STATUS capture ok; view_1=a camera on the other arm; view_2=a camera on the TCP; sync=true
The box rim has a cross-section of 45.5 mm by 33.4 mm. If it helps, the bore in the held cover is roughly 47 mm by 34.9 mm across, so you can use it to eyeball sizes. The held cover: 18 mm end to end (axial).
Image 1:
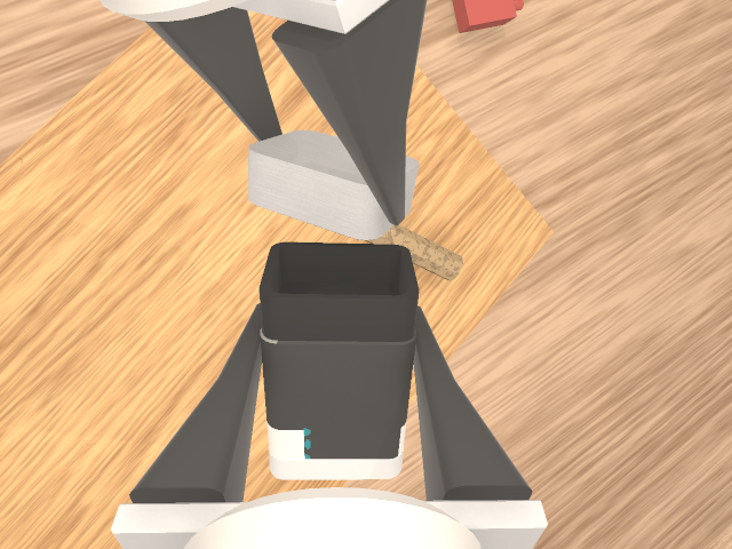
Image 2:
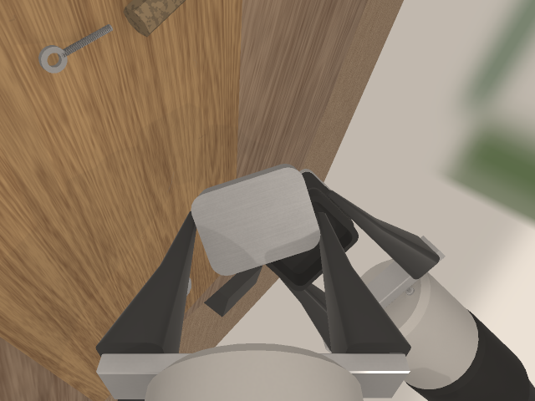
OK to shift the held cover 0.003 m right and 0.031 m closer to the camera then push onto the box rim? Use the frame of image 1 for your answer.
Not yet. Swing the held cover's back end 5° left, pivoting on its leading end. Twist it 28° counterclockwise, as seen from its back end. Then make that move, and slide it straight on.
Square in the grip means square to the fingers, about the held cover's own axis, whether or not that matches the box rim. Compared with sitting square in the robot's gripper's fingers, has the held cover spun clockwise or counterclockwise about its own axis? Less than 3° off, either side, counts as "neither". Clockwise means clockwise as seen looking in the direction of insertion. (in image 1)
Counterclockwise
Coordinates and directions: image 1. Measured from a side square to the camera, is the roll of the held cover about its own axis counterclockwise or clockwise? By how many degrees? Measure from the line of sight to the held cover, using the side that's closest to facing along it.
Clockwise, 28°
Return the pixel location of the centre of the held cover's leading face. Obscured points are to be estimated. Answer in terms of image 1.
(331, 204)
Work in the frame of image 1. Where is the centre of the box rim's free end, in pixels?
(340, 268)
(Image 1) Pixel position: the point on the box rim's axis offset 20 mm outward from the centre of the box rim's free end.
(341, 207)
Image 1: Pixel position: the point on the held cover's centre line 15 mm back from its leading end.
(335, 163)
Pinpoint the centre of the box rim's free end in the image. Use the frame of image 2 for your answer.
(307, 245)
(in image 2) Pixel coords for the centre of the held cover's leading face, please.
(256, 213)
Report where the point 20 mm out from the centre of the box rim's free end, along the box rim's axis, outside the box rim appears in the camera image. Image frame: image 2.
(310, 261)
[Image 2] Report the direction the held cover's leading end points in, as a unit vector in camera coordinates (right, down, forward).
[-0.03, -0.17, 0.98]
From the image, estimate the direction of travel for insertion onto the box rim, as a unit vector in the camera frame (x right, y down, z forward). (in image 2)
[0.03, -0.23, 0.97]
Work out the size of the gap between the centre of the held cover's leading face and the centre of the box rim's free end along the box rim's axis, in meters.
0.008 m
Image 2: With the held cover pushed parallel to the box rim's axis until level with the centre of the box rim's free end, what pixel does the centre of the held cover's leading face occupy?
(257, 209)
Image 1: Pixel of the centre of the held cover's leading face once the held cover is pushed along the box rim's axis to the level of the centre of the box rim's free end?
(331, 224)
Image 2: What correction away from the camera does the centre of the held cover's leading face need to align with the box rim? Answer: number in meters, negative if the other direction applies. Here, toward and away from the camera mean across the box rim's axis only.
0.019
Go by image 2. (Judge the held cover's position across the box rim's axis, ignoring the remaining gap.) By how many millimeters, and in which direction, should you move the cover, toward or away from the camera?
19 mm away from the camera
